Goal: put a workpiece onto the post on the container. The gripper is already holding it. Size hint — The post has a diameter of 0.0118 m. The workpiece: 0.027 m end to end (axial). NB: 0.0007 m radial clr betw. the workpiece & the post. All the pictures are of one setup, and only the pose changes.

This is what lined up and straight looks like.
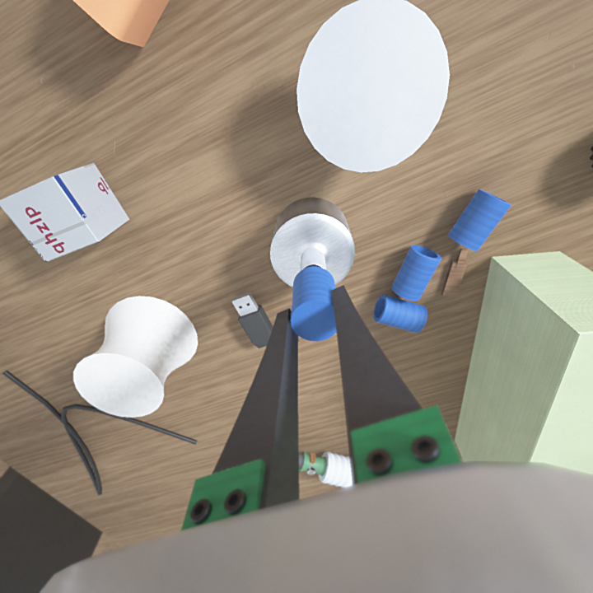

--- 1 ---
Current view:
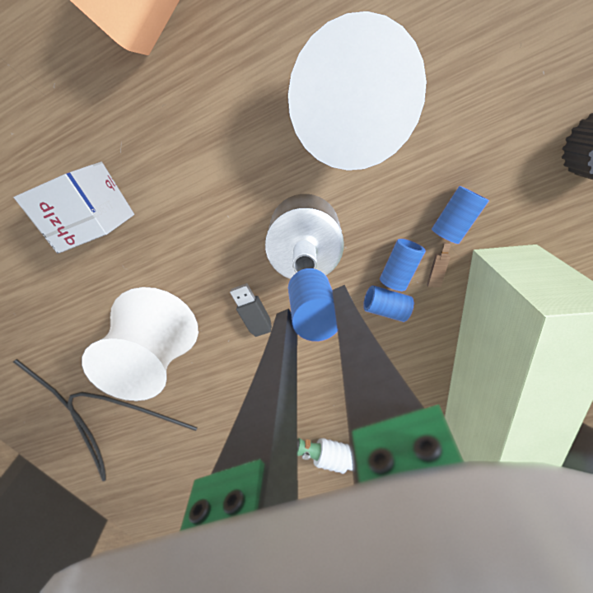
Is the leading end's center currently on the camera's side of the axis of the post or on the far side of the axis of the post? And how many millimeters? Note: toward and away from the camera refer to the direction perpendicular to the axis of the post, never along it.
Camera's side, 0.7 mm
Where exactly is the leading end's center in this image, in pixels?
(308, 287)
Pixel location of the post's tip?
(304, 265)
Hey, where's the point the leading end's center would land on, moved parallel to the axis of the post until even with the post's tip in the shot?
(308, 263)

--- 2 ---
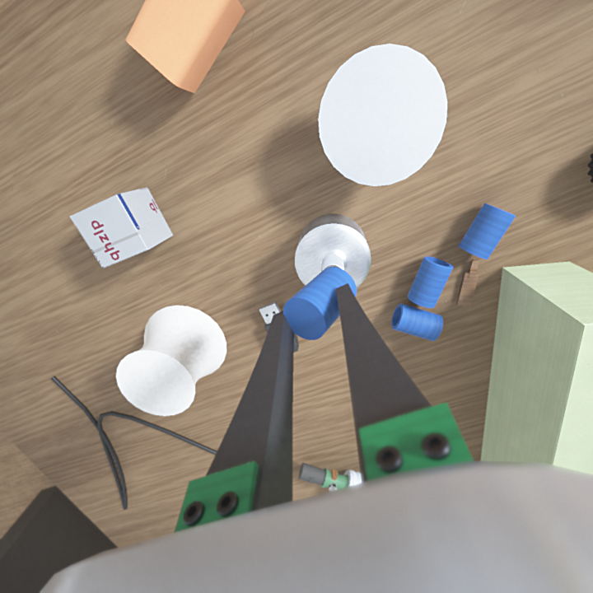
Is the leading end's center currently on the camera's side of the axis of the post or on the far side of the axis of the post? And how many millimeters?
Camera's side, 5.9 mm
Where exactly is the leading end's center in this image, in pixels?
(337, 286)
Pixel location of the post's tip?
(333, 275)
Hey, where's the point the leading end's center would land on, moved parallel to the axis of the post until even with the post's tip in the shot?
(335, 264)

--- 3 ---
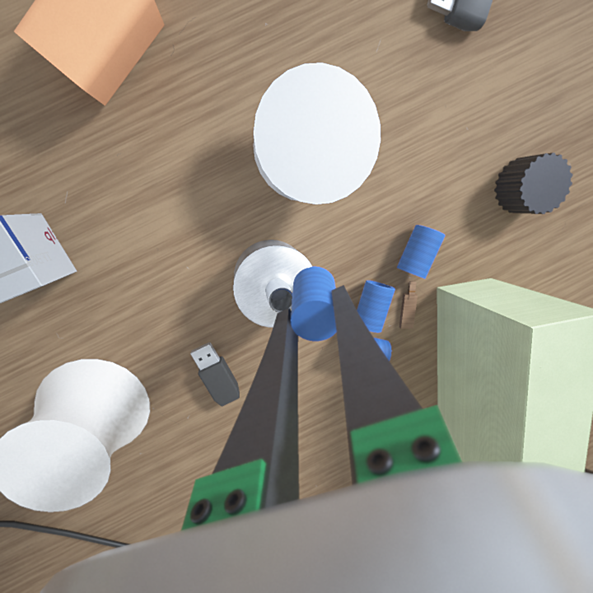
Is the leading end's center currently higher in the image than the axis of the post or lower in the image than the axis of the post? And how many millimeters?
Higher, 7.8 mm
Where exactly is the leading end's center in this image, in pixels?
(313, 285)
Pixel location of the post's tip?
(281, 300)
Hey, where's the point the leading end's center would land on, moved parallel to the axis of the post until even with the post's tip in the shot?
(310, 281)

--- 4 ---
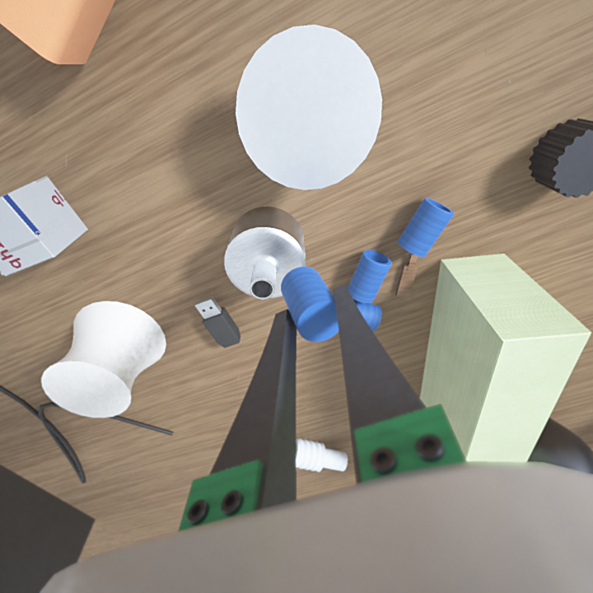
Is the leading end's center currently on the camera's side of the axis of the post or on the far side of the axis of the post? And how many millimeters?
Camera's side, 11.3 mm
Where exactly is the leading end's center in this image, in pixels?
(300, 285)
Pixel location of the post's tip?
(262, 289)
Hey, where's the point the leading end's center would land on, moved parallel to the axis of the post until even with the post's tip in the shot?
(300, 270)

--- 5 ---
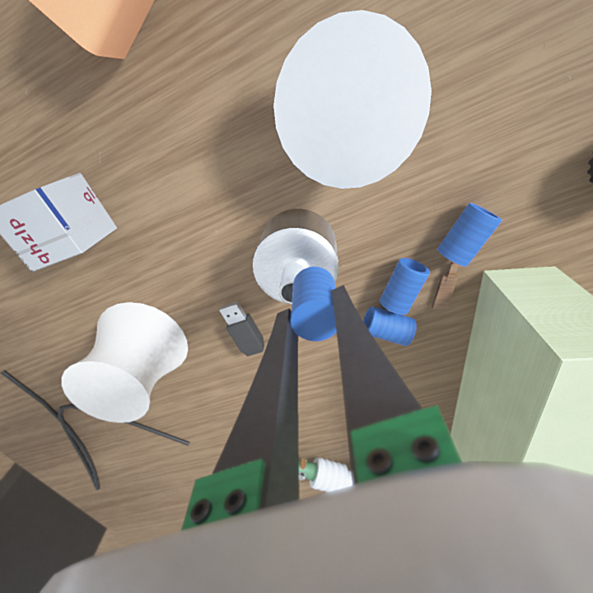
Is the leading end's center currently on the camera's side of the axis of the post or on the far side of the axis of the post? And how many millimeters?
Camera's side, 6.1 mm
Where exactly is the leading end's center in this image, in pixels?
(313, 285)
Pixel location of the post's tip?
(292, 293)
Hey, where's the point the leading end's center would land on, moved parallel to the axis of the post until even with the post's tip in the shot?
(314, 282)

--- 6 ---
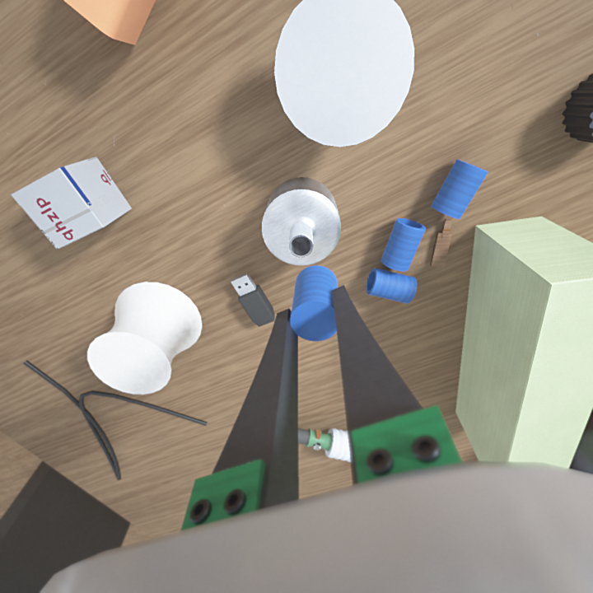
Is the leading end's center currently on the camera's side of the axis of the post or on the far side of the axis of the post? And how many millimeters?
Far side, 6.5 mm
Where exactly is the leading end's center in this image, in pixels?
(316, 283)
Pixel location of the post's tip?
(300, 246)
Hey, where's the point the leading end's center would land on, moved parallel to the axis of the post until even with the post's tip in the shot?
(314, 258)

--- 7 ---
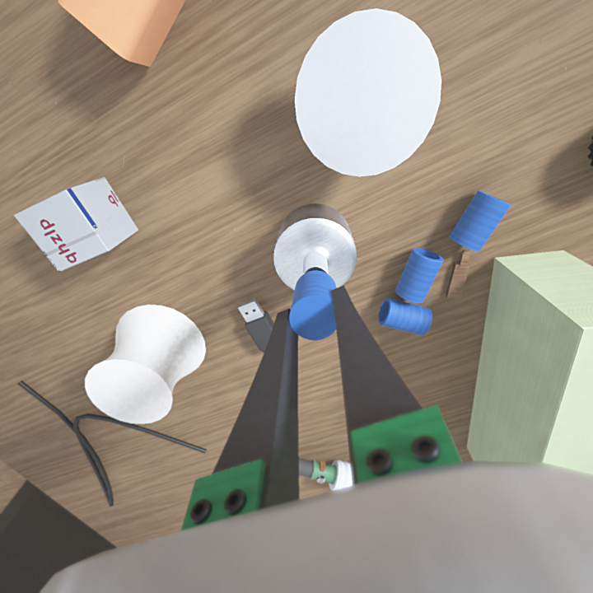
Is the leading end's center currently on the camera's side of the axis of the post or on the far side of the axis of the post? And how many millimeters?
Far side, 0.3 mm
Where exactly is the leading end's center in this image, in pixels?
(315, 289)
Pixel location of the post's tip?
(315, 278)
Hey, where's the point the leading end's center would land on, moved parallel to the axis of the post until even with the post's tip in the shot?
(315, 278)
